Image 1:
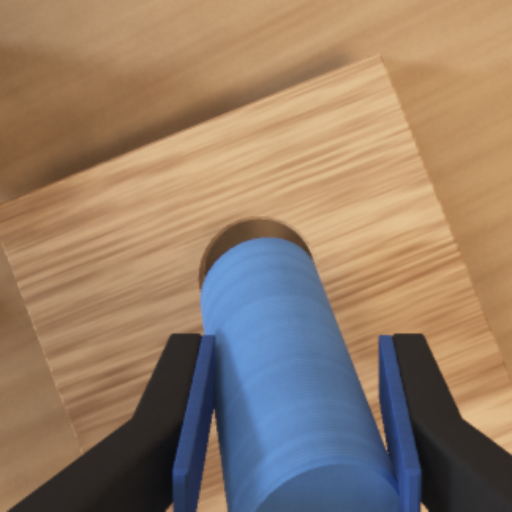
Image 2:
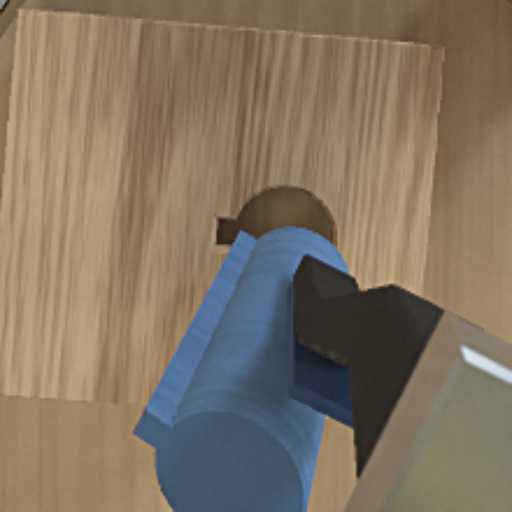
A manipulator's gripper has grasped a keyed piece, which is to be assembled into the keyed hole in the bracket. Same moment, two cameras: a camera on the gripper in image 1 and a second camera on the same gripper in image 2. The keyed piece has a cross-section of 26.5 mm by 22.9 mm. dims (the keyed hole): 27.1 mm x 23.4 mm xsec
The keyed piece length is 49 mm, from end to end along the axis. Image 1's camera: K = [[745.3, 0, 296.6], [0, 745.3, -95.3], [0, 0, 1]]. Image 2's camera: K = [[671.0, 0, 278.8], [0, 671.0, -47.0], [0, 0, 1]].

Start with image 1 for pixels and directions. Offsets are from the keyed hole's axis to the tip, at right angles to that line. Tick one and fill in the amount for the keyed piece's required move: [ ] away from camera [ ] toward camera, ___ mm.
Away from camera, 3.6 mm
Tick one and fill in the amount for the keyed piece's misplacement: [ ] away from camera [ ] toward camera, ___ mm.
Toward camera, 3.6 mm
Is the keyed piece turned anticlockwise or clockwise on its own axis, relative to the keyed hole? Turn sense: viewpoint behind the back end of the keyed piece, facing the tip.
Clockwise
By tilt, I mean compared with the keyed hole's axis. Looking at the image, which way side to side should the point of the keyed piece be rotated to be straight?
Right
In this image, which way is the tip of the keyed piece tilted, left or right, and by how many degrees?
Left, 14 degrees
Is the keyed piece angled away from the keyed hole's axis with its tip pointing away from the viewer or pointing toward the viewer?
Toward
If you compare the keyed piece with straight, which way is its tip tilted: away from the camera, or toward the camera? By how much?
Toward the camera, 8 degrees
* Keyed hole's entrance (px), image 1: (259, 277)
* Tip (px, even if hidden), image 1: (260, 291)
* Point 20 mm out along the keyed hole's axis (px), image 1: (252, 330)
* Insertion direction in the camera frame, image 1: [0.01, 0.02, 1.00]
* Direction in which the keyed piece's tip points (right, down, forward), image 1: [-0.21, -0.14, 0.97]
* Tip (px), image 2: (297, 276)
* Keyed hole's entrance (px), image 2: (282, 239)
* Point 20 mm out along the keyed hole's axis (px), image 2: (285, 282)
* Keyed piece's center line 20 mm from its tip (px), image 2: (275, 341)
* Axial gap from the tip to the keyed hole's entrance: 12.8 mm
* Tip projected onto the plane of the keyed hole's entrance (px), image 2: (294, 249)
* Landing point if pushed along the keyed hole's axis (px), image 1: (263, 260)
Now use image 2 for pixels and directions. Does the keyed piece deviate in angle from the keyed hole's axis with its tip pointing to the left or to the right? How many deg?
15° right
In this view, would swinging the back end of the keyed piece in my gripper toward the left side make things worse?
Yes
